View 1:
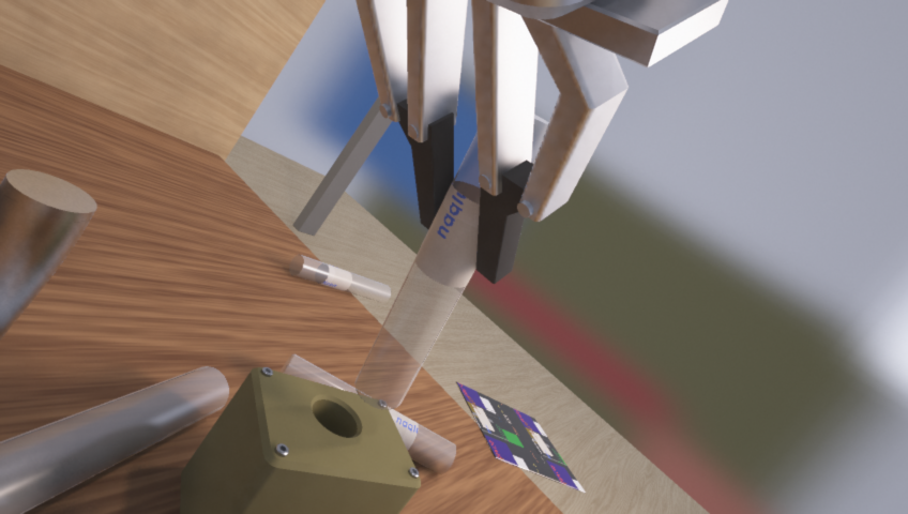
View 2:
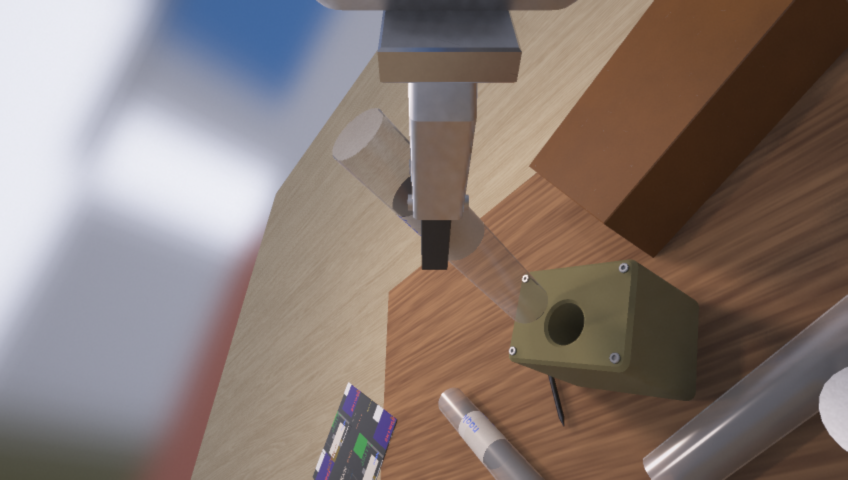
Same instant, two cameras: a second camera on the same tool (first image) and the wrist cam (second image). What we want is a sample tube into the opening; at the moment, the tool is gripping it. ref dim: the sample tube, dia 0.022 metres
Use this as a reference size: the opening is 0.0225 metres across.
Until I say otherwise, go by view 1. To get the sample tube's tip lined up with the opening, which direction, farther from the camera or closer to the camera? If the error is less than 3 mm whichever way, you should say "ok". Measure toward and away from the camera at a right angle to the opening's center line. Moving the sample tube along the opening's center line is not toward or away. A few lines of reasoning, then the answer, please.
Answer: View 1: tip at [378, 391], opening at [337, 415]
View 2: tip at [528, 304], opening at [563, 322]
Let g be the gap along the axis, d the offset away from view 1's camera, and s the offset to the right in view 1
s ≈ 8.2 mm
In view 1 it looks 17.4 mm out along the axis: 0.86 g + 0.5 d - 0.01 s = 17.4
In view 2 it looks -0.9 mm across the axis (down is positive): 0.95 d - 0.31 s = -0.9
Solving: g = 19.3 mm, d = 1.7 mm
=> ok
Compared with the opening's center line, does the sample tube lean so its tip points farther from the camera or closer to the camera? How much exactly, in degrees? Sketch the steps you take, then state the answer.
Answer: If it were straight, the sample tube would be seen about 65° from end-on
It's seen about 50° from end-on
Its rear end leans 65 - 50 = 15° closer to the camera, so its tip points farther from the camera
=> Farther, 15°
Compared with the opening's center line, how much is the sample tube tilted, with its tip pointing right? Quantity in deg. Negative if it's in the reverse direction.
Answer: 8
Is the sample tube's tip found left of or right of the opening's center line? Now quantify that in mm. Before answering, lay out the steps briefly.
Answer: Tip at [378, 391], opening at [337, 415]
Gap along the axis ≈ 19.2 mm
Pushed straight in, it lands at [353, 425]
Its miss has a component of 19.0 px right
Scale that way ≈ 2.31 px/mm
Offset = 19.0 / 2.31 = 8.2 mm
=> Right, 8.2 mm
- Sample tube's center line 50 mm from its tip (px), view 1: [426, 300]
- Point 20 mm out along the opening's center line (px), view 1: [363, 380]
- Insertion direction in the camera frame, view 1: [-0.59, 0.80, 0.13]
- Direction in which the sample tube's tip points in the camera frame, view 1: [-0.43, 0.82, 0.37]
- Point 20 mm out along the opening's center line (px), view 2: [537, 310]
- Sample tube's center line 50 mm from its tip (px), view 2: [478, 254]
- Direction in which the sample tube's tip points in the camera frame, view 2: [0.58, 0.52, 0.62]
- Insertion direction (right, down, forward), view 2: [0.79, 0.39, 0.47]
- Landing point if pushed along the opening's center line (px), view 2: [553, 315]
